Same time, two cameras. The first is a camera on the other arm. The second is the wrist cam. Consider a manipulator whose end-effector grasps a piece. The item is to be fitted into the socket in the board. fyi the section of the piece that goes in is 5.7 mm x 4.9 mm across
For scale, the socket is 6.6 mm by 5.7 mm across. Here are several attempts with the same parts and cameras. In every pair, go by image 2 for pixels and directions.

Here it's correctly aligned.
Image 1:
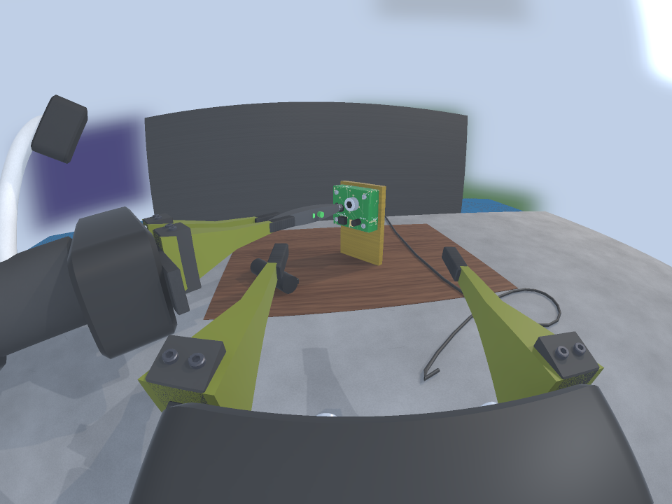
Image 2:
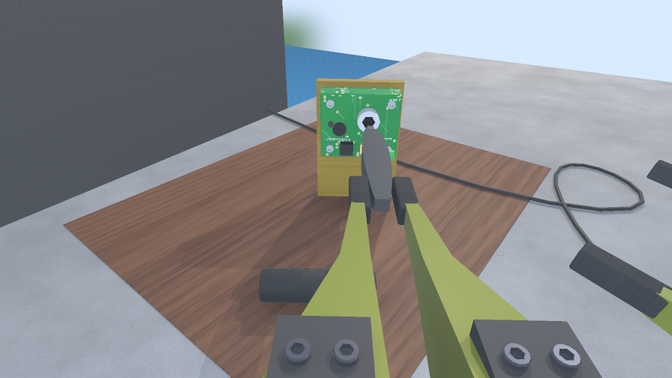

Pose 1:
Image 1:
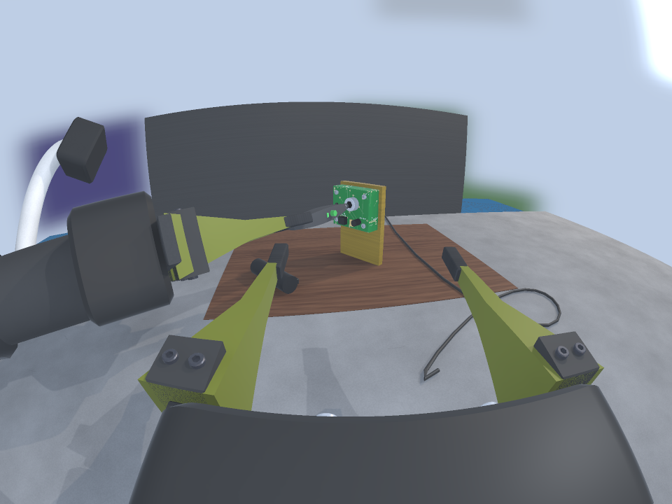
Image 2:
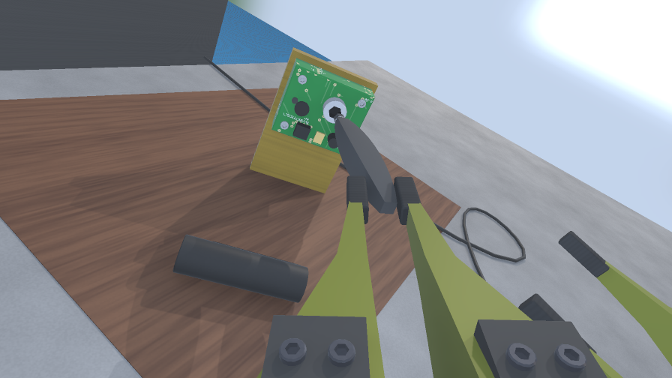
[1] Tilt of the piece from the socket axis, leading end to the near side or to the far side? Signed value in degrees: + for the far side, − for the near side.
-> -6
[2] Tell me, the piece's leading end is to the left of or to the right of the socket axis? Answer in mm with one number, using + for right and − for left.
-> 1.2
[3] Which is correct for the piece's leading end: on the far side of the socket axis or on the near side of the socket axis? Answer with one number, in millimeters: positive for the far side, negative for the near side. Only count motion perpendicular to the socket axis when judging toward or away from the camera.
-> 0.8
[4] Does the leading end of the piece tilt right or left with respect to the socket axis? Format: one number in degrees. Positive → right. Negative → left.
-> -9

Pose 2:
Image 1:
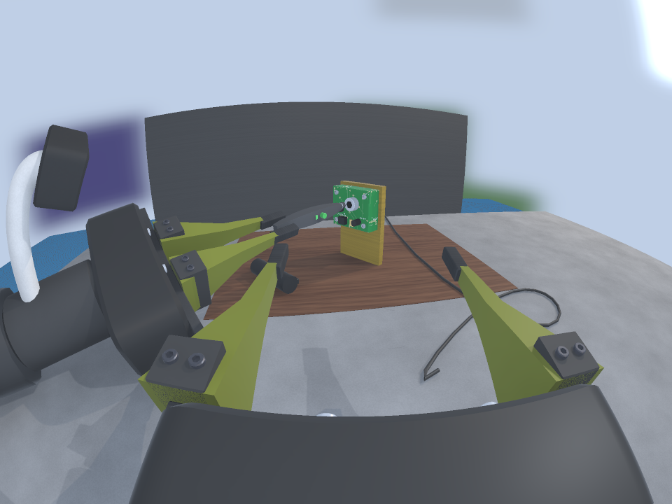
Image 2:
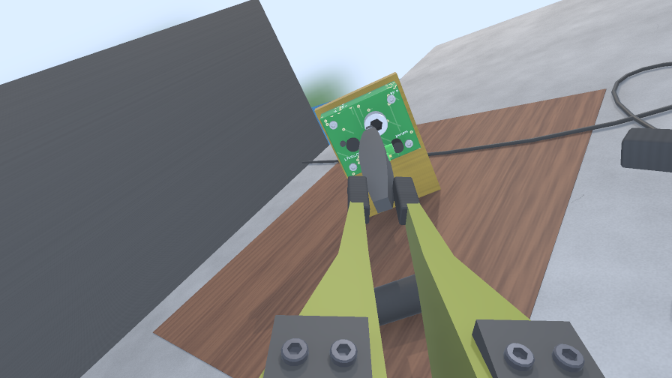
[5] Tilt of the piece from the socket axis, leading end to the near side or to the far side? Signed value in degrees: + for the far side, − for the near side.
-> -6
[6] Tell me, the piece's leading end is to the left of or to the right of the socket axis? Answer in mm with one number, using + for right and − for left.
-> -3.6
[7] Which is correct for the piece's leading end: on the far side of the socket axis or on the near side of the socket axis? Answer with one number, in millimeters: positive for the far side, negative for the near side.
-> 0.5
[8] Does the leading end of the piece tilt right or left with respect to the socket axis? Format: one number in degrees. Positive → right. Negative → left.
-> 2

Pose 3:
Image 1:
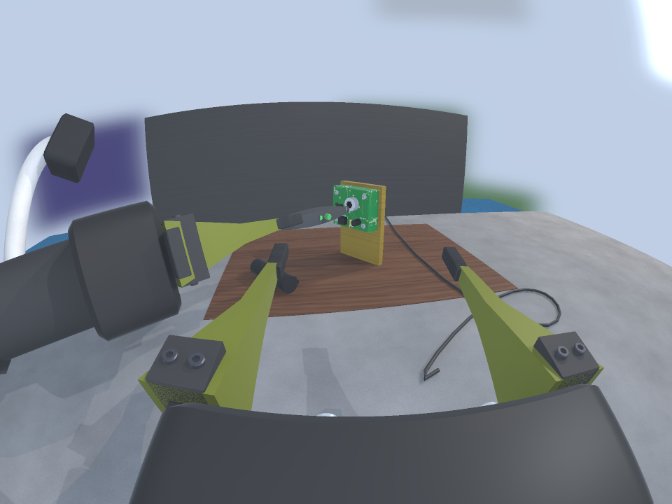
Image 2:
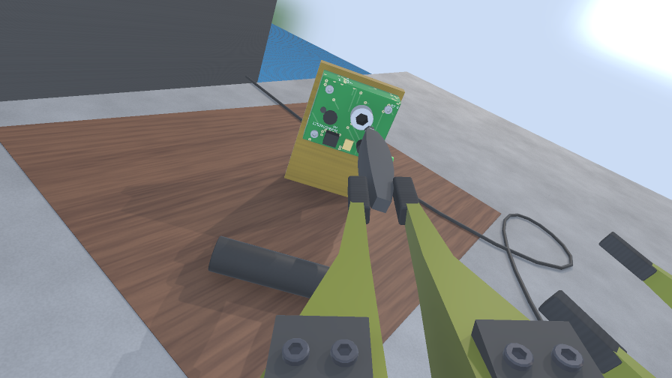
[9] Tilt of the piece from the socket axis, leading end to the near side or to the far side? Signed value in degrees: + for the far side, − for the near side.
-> 0
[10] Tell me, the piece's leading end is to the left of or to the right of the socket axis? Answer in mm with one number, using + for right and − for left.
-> 3.1
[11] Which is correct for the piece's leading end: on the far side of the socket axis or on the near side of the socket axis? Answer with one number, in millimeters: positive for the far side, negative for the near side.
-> 3.7
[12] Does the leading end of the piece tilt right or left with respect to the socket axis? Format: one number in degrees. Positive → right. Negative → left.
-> 0

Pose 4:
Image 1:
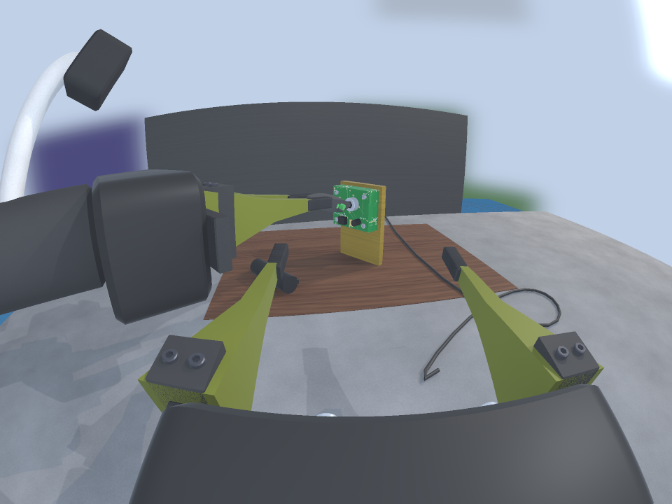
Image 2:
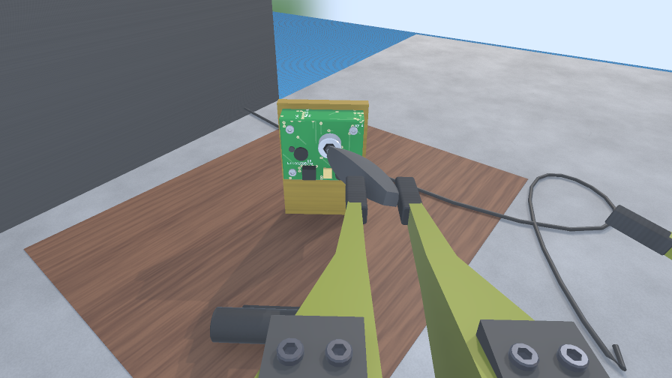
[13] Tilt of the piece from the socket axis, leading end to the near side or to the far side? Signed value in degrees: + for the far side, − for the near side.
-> 15
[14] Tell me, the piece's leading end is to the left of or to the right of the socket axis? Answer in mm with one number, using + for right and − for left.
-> 0.2
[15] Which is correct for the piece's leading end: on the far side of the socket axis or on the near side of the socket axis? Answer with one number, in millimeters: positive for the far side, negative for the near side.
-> -0.2
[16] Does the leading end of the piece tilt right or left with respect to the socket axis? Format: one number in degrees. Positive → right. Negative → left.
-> -18
